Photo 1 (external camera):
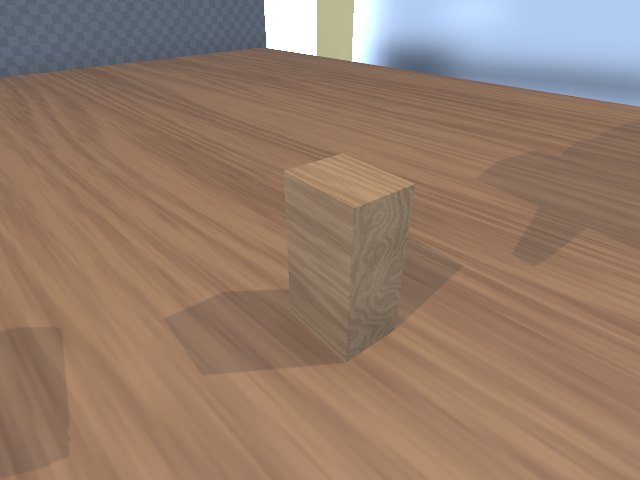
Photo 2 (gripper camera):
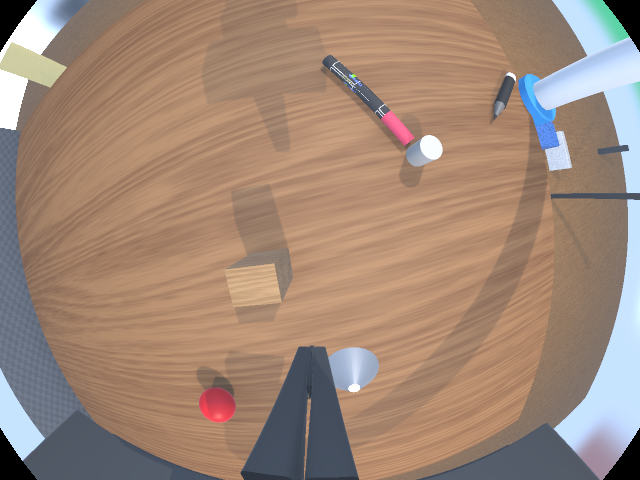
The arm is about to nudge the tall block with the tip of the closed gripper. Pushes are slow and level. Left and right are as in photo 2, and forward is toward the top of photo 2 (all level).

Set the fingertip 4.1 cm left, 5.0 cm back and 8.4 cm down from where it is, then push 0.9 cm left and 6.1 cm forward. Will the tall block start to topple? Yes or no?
Yes

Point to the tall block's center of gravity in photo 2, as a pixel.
[264, 273]
